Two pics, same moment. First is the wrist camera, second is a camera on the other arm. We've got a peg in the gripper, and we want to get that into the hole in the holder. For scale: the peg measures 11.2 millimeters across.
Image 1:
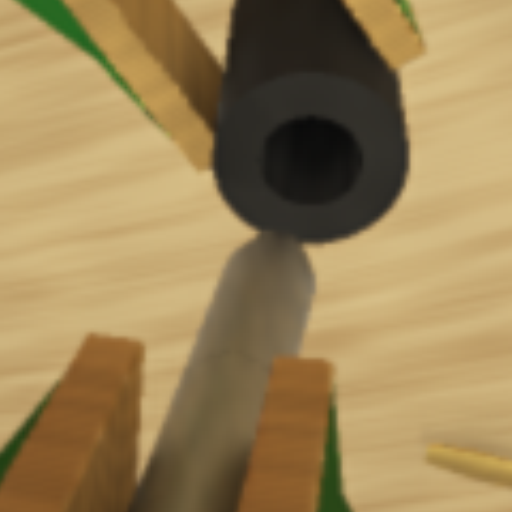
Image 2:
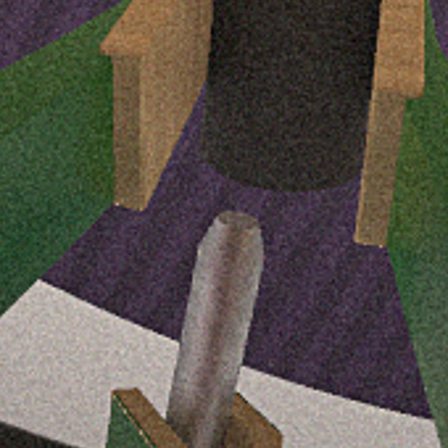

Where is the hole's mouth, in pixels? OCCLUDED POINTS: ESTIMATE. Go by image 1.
(310, 161)
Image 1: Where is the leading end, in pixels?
(277, 255)
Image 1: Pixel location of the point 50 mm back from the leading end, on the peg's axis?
(200, 493)
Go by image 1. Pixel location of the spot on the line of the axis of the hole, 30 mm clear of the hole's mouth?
(310, 284)
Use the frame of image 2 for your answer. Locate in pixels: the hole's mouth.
(280, 154)
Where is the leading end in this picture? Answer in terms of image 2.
(238, 220)
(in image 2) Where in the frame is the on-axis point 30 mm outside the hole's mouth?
(264, 294)
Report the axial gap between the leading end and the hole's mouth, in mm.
16 mm
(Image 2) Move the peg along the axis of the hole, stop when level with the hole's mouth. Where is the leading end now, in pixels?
(246, 143)
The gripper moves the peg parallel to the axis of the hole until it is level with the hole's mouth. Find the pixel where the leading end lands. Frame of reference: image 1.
(279, 193)
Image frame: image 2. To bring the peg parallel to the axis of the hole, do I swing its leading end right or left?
Left
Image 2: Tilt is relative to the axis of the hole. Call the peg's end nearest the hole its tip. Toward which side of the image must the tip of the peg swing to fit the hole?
Left
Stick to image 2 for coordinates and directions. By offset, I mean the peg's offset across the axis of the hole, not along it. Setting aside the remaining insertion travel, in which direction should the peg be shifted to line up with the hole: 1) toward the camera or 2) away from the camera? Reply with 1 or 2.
1
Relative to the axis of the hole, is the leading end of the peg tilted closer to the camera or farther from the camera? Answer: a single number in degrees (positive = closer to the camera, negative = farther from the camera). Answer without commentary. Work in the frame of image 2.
-7
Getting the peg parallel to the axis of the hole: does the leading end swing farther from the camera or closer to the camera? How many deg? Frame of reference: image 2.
Closer, 7 deg
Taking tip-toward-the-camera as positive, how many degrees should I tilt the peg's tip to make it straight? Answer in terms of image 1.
4 degrees
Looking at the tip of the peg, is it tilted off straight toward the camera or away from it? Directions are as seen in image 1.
Away
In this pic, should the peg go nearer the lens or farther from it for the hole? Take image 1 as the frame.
Nearer
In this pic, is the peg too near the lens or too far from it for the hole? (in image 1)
Too far
